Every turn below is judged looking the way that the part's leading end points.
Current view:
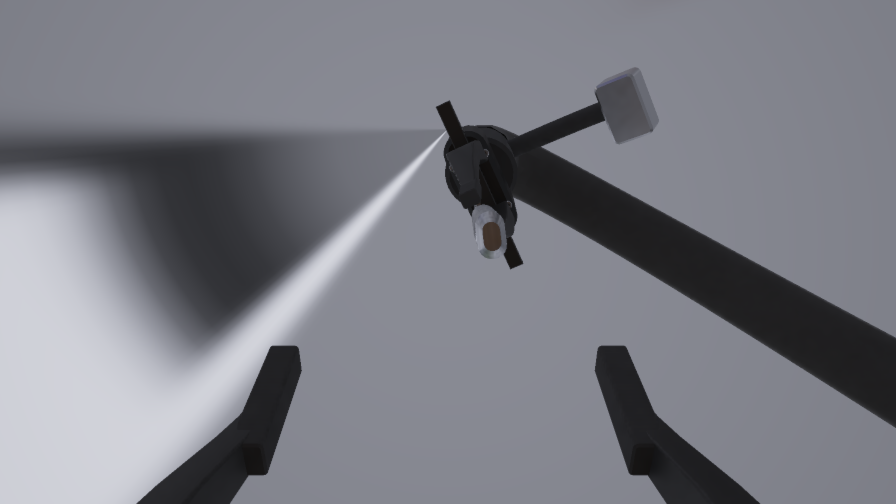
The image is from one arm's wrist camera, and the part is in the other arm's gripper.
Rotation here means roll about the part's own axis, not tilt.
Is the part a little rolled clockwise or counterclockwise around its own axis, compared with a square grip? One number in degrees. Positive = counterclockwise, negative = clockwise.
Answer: 18
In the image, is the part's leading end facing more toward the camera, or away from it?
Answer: Toward
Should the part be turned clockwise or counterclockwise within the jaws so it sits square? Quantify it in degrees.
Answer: Clockwise, 18°
